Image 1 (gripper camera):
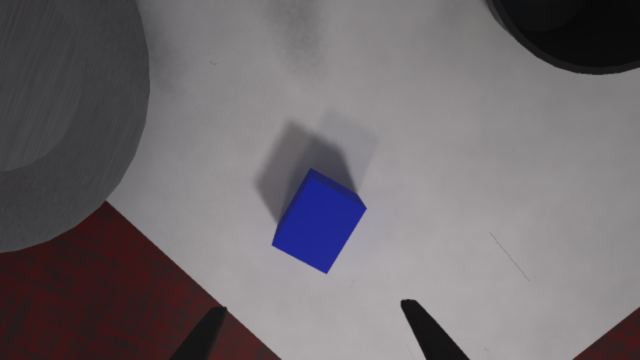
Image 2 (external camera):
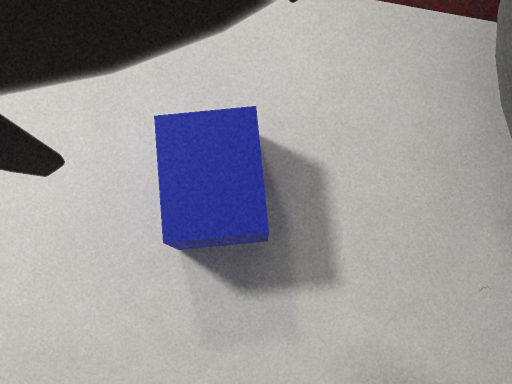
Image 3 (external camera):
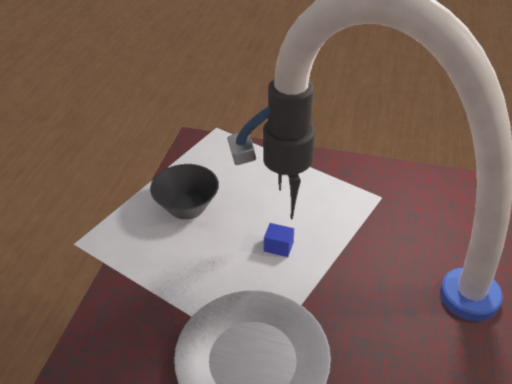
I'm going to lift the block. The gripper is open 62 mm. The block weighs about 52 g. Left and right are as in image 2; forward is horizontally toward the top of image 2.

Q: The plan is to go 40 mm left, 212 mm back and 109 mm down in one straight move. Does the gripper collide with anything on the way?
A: Yes.
